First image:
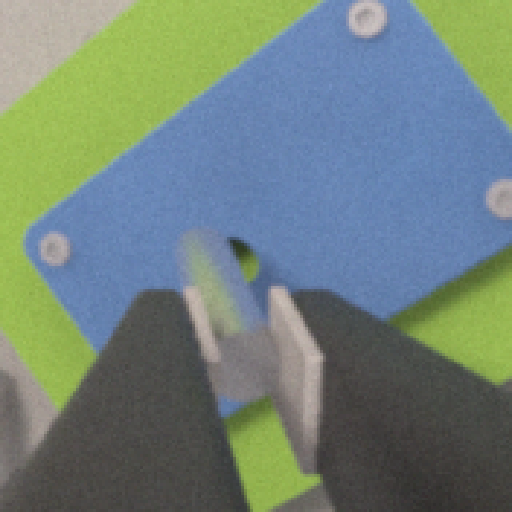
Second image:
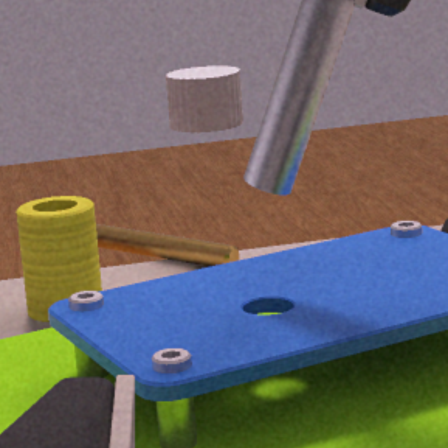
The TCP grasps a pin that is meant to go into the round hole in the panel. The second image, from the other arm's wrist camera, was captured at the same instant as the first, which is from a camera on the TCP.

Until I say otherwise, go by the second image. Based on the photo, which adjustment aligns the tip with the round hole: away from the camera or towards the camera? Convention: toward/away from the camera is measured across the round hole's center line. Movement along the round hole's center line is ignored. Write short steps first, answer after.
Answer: The second image: tip at [267, 184], round hole at [268, 305]
The first image: tip at [202, 253], round hole at [232, 263]
Let g be the gap along the axis, d the offset away from the second image's camera, and s the offset to the right in the second image
s ≈ 1.0 mm
In the second image it looks 17.6 mm out along the axis: 0.94 g + 0.33 d = 17.6
In the first image it looks -3.8 mm across the axis (right is positive): -0.76 d + 0.65 s = -3.8
Solving: g = 16.7 mm, d = 5.9 mm
=> Towards

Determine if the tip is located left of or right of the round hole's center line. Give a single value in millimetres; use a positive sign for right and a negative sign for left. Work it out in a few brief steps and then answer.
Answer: Tip at [267, 184], round hole at [268, 305]
Gap along the axis ≈ 16.6 mm
Pushed straight in, it lands at [274, 291]
Its miss has a component of 6.9 px right
Scale that way ≈ 6.78 px/mm
Offset = 6.9 / 6.78 = 1.0 mm
=> 1.0

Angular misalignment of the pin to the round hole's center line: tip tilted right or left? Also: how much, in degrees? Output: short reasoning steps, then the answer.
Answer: Tip at [267, 184]
20 mm back along its center line: [310, 56]
If it were straight, that would be at [258, 48]
The difference has a component of 50.6 px right
At about 7.06 px/mm, that's 50.6 / 7.06 = 7.2 mm
Its rear end leans asin(7.2 / 20) = 21° that way, so its tip points left
=> 21° left

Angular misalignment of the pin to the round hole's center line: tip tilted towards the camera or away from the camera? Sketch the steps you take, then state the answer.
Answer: If it were straight, the pin would be seen about 76° from end-on
It's seen about 72° from end-on
Its rear end leans 76 - 72 = 4° towards the camera, so its tip points away from the camera
=> Away
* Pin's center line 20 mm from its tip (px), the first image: [221, 304]
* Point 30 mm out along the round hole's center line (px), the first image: [172, 329]
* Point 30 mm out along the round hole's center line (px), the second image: [255, 102]
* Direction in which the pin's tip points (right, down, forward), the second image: [-0.28, 0.90, 0.35]
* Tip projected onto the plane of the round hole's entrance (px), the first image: [233, 223]

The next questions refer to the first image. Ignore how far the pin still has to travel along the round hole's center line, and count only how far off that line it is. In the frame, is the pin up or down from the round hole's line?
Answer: It's up from the line in the frame.
